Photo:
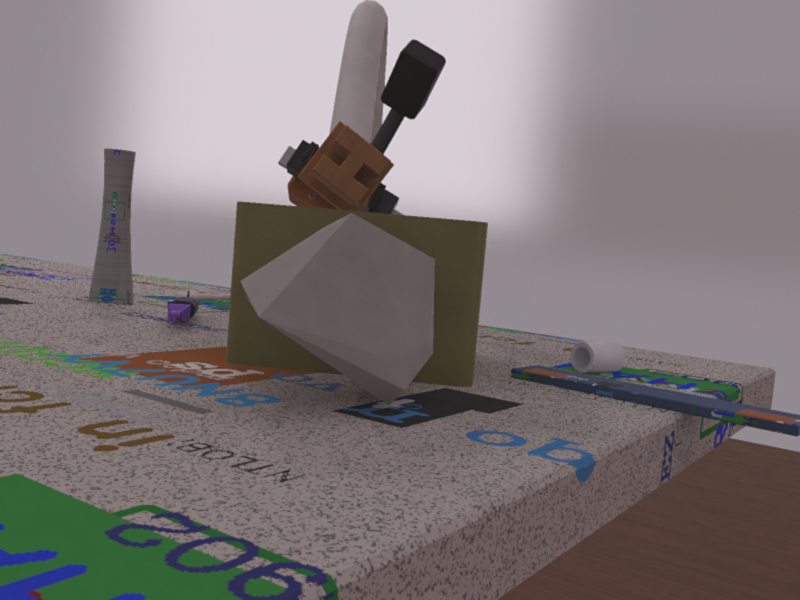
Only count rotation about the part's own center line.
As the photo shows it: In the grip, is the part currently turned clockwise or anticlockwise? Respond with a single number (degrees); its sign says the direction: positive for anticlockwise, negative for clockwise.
-6.6

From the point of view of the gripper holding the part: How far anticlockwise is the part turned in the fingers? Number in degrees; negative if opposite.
+6.6

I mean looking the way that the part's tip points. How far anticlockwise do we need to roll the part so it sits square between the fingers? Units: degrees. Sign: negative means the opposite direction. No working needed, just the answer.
-6.6

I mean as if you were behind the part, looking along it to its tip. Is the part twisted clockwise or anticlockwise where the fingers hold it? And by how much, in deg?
6.6 deg anticlockwise
